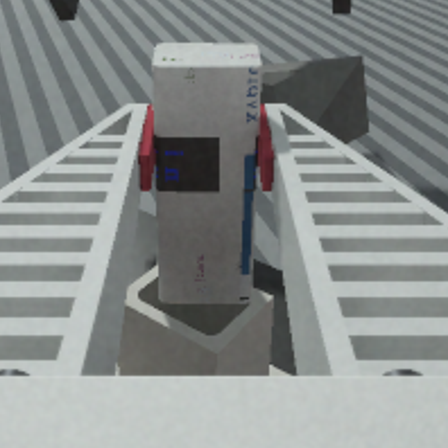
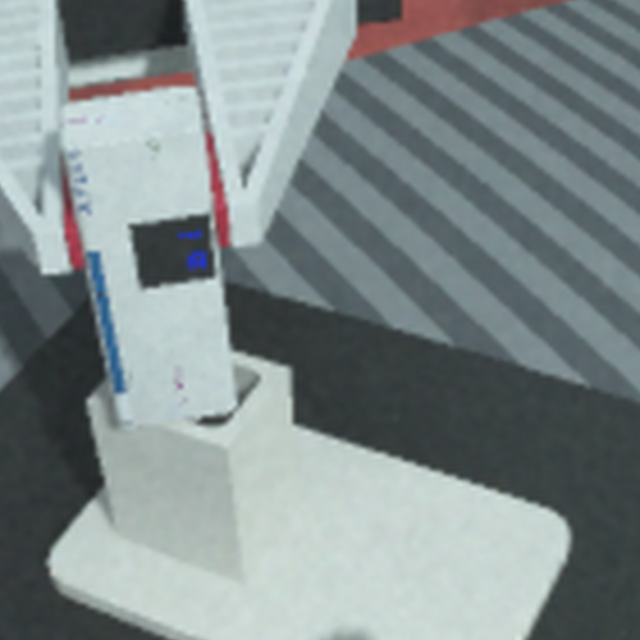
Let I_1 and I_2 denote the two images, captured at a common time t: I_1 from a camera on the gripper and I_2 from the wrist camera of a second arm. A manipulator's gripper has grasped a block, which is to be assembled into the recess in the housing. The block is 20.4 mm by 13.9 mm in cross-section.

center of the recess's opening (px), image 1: [194, 297]
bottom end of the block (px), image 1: [205, 283]
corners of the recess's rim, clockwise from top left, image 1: [132, 296], [177, 261], [255, 298], [213, 339]
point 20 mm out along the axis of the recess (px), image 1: [193, 222]
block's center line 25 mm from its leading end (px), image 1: [205, 188]
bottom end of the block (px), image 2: [174, 393]
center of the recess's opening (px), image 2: [187, 384]
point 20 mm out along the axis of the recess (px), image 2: [174, 293]
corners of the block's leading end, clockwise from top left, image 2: [113, 376], [228, 359], [238, 411], [118, 430]
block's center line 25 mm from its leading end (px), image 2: [155, 278]
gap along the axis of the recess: 1.2 mm
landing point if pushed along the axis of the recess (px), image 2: [175, 398]
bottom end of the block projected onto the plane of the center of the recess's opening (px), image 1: [205, 287]

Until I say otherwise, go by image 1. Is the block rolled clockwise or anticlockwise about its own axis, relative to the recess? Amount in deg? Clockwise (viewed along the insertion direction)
36.6° anticlockwise

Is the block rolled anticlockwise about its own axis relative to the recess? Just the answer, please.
yes

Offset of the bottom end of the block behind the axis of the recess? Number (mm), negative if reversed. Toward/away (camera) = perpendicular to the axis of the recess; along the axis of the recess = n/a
3.3

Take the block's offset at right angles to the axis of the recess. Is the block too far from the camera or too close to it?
Too far from the camera, by 3.3 mm.

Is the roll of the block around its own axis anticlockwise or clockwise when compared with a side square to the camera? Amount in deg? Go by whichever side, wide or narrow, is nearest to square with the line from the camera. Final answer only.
0.2° anticlockwise

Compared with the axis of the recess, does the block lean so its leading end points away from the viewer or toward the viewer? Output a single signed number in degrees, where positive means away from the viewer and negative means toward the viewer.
0.0

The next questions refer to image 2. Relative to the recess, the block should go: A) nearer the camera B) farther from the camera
B

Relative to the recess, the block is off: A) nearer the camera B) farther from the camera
A
